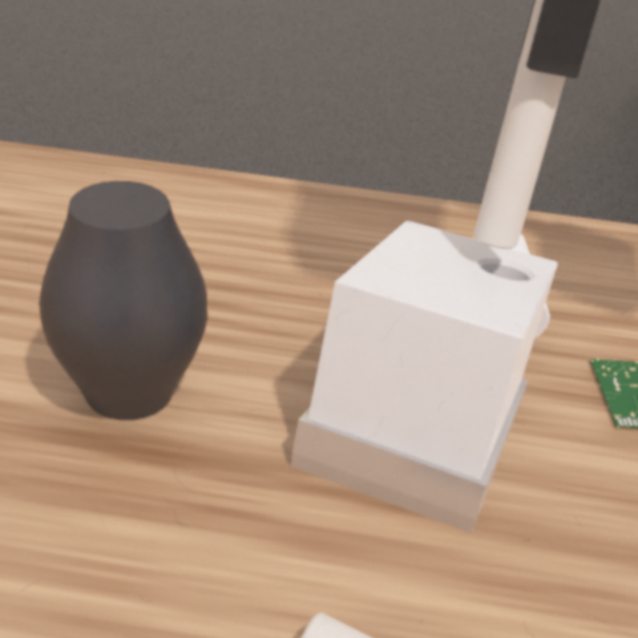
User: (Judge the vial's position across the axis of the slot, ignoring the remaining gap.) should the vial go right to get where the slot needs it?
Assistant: yes
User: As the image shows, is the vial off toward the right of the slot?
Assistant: No
